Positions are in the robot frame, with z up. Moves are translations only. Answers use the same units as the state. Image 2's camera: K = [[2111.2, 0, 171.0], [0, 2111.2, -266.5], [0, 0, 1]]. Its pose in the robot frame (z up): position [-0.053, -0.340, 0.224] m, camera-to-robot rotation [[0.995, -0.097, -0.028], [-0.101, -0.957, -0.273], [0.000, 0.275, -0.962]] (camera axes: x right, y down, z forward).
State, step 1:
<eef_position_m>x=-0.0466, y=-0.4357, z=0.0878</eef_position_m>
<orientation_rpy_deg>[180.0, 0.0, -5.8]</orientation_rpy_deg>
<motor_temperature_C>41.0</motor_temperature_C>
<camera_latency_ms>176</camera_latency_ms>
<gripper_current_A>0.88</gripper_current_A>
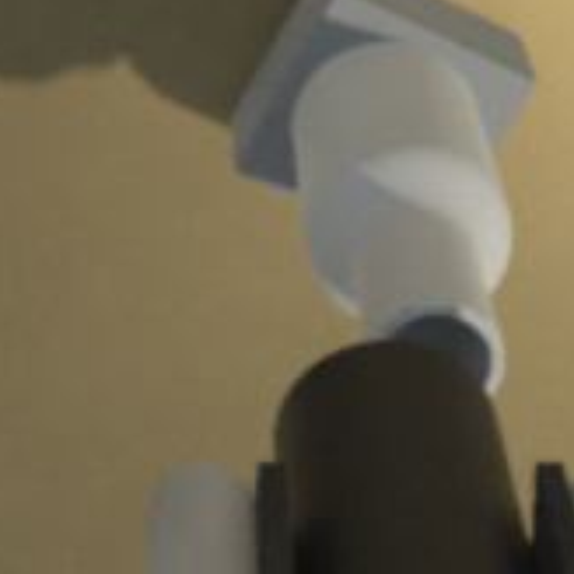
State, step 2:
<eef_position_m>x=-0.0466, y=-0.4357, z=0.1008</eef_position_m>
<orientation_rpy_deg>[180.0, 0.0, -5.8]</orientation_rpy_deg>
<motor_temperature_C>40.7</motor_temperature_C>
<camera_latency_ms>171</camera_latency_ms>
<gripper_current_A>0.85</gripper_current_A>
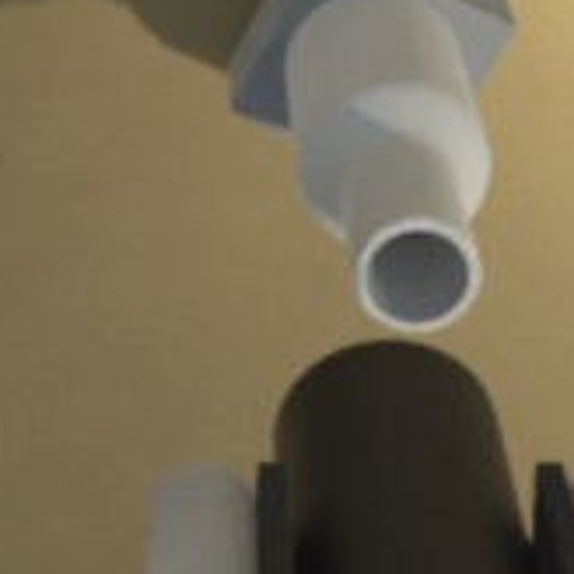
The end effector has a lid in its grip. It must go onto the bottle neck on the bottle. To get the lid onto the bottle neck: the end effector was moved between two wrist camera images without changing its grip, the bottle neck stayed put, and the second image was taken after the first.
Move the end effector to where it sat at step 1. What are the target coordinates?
x=-0.0466, y=-0.4357, z=0.0878
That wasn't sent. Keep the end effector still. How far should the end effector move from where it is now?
x=0.0000, y=0.0000, z=0.0000
